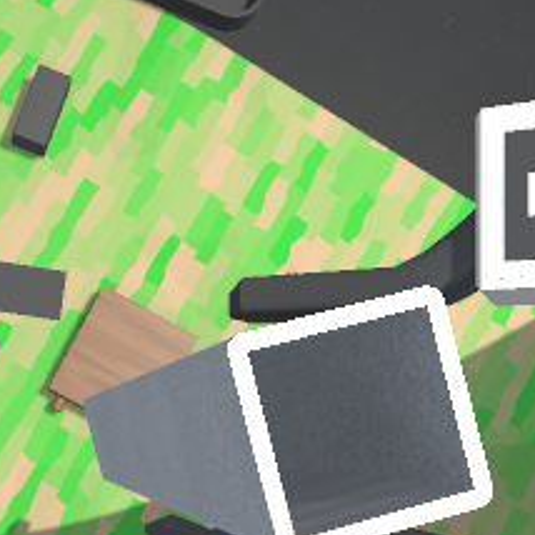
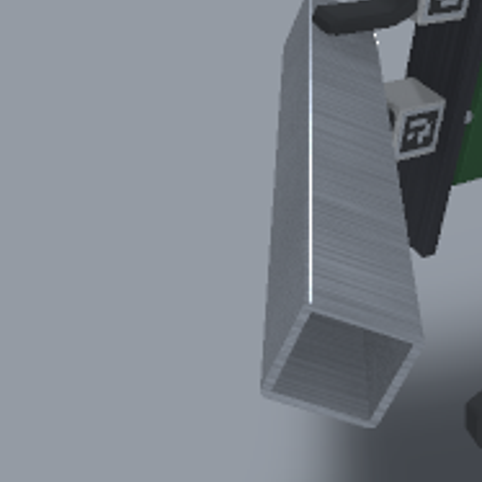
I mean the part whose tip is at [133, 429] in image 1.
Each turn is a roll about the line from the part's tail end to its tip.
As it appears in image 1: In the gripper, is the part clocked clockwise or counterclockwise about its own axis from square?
counterclockwise
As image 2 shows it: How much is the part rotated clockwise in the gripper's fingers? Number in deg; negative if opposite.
15
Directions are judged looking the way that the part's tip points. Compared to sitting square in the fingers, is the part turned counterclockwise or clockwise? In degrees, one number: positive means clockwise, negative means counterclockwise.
-15
